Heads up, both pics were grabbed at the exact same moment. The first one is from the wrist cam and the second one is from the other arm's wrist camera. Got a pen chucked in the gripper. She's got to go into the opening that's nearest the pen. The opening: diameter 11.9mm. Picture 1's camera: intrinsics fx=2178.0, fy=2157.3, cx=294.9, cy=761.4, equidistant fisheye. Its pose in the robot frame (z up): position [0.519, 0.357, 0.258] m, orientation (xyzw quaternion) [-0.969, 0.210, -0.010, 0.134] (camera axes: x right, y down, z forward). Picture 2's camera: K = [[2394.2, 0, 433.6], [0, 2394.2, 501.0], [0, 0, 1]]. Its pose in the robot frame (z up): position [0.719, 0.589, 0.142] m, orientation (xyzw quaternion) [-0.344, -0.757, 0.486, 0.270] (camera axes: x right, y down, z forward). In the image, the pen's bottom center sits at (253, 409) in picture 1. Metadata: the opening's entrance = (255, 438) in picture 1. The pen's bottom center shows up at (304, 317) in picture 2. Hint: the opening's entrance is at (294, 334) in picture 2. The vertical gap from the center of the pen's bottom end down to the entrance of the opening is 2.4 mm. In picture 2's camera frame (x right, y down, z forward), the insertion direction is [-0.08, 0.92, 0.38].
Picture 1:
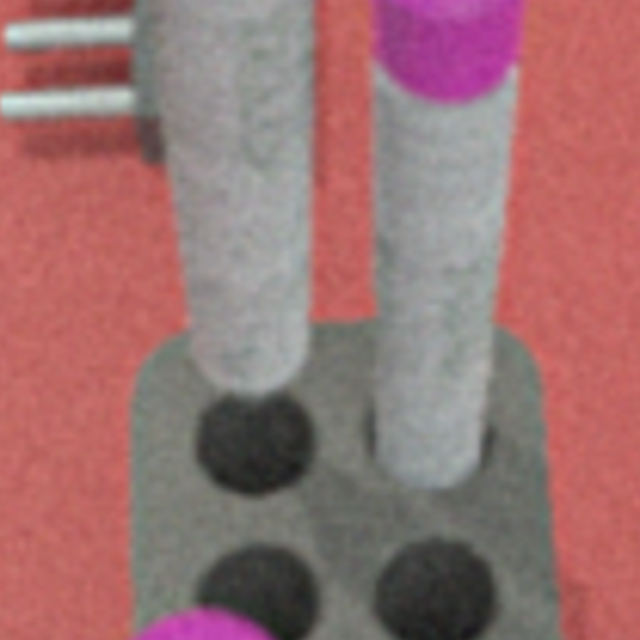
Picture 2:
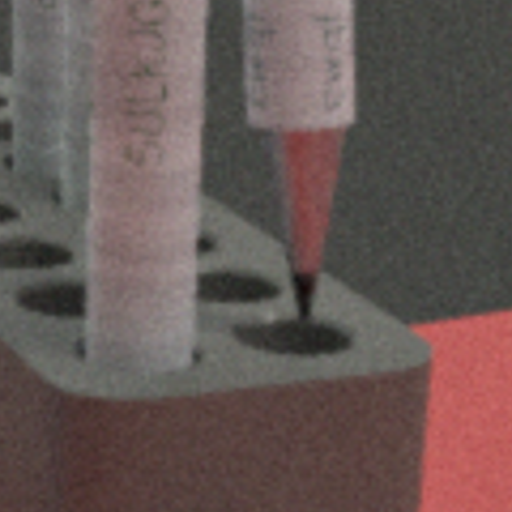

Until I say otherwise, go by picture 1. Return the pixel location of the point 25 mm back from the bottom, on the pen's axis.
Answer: (248, 316)

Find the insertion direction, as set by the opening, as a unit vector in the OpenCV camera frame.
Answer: [0.04, 0.26, 0.96]

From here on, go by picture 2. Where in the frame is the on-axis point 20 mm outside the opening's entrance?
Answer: (305, 139)

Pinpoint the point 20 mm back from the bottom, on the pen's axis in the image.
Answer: (300, 117)

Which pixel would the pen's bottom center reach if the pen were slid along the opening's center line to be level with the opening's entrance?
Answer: (303, 340)

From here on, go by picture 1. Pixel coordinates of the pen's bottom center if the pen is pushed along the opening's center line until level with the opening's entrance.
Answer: (255, 419)

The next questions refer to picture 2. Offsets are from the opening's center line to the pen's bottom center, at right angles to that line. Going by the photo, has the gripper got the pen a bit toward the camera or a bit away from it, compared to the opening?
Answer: A bit toward the camera, 2 mm.

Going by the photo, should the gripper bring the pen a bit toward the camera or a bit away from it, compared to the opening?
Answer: A bit away from the camera, 2 mm.

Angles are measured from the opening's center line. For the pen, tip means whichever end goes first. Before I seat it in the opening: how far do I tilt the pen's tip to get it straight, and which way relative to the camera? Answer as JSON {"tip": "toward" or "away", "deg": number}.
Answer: {"tip": "away", "deg": 4}

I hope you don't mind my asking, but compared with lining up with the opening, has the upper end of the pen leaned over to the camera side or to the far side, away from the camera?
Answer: Far side
